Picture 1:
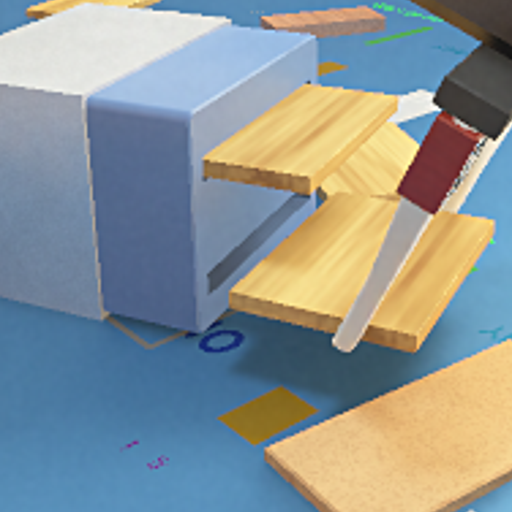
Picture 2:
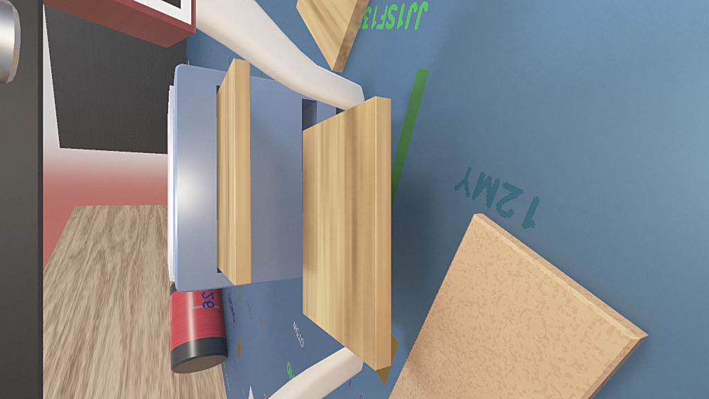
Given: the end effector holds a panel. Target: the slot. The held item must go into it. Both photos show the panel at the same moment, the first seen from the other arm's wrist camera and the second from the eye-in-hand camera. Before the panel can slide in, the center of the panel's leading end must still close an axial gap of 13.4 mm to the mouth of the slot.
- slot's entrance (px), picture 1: (263, 232)
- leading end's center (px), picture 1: (287, 243)
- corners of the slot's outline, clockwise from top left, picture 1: (207, 273), (310, 179), (310, 198), (208, 296)
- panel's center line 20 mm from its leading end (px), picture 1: (364, 260)
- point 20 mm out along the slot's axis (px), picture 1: (335, 245)
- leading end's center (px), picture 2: (308, 221)
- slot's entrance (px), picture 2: (310, 181)
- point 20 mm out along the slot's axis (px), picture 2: (333, 176)
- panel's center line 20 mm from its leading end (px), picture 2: (336, 225)
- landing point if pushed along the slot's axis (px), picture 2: (294, 220)
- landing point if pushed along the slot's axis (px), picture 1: (238, 234)
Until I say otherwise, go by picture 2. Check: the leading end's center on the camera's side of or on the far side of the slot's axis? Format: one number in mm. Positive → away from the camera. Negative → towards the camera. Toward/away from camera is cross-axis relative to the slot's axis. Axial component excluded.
-6.8
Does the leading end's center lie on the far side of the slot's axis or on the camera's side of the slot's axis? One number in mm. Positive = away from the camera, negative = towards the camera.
-6.8
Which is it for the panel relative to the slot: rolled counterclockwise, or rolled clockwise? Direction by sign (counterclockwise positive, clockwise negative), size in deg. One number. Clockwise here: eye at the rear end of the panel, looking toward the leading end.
0
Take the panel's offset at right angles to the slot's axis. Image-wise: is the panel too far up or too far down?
Too far down
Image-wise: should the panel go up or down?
Up
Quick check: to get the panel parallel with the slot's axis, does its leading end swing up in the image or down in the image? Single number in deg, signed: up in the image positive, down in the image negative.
-1
